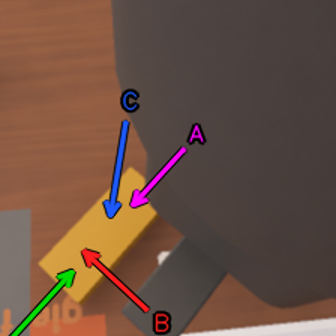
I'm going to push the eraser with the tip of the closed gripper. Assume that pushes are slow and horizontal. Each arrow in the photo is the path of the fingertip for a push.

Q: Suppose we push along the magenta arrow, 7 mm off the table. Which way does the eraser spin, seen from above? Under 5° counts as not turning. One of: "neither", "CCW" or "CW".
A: neither
